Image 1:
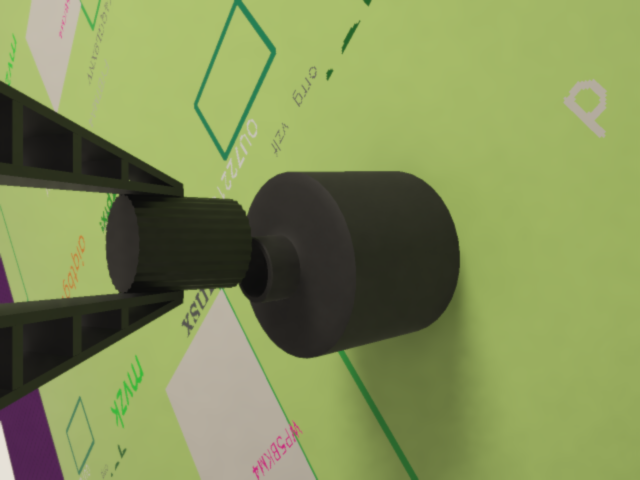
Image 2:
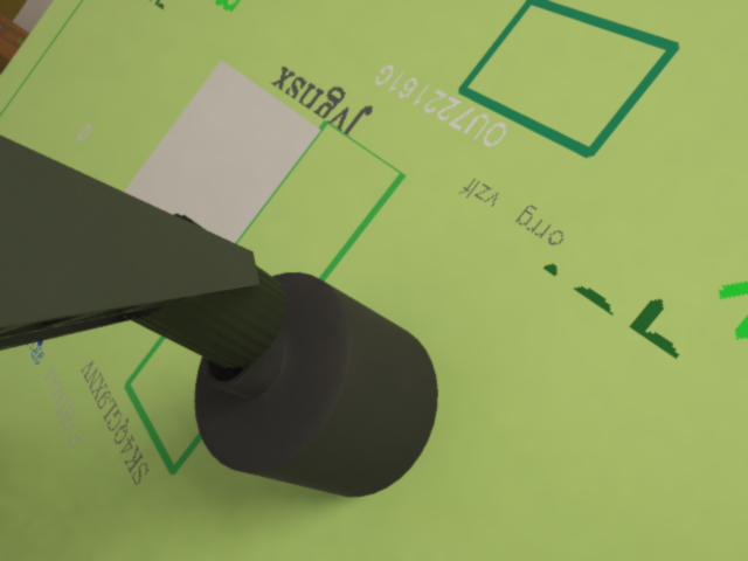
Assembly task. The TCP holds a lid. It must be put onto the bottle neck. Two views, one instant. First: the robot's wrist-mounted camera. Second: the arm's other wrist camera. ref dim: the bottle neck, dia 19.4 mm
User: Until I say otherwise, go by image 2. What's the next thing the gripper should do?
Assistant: Tilt the lid's tail end 4° down in the image and 3° away from the camera, pivoting on its leading end. Shift the lid 9.1 mm down in the image and 4.2 mm away from the camera. Then slide it straight on.
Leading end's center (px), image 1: (229, 243)
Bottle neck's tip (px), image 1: (252, 270)
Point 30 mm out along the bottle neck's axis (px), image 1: (155, 282)
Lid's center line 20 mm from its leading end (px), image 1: (164, 243)
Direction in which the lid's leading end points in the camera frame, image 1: [0.80, 0.00, 0.60]
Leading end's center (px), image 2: (244, 319)
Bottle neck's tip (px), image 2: (229, 352)
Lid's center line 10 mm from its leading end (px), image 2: (219, 304)
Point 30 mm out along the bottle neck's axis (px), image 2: (136, 313)
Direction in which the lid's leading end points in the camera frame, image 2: [0.50, 0.43, 0.76]
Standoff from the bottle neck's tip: 3.6 mm
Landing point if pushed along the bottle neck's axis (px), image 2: (254, 324)
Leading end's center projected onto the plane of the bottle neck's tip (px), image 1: (239, 242)
